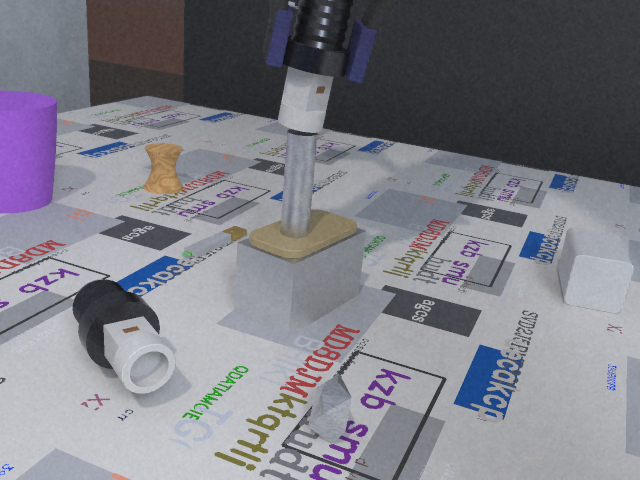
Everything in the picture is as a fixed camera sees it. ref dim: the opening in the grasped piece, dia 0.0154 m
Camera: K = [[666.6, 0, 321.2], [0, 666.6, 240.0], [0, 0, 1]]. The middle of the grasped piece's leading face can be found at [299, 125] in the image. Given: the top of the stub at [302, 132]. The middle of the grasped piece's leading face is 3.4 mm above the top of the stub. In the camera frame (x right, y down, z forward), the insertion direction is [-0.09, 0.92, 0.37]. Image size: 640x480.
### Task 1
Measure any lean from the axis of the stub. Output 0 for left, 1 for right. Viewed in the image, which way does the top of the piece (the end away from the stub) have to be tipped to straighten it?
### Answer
0
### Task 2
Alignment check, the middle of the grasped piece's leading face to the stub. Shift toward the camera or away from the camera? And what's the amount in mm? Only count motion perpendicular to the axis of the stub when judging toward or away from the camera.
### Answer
Away, 1.5 mm
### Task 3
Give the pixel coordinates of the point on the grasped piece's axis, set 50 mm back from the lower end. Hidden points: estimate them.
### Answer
[322, 17]
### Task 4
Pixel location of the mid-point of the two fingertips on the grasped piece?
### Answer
[312, 68]
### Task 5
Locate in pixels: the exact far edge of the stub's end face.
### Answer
[302, 128]
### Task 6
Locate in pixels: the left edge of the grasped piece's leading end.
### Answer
[277, 120]
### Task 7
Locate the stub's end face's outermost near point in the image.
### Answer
[302, 135]
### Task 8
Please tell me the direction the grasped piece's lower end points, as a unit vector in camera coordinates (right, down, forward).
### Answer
[-0.22, 0.90, 0.39]
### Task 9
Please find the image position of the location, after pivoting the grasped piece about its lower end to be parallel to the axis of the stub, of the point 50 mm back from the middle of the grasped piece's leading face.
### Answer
[308, 14]
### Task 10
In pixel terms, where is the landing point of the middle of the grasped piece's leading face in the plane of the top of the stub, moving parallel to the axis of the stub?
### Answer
[299, 132]
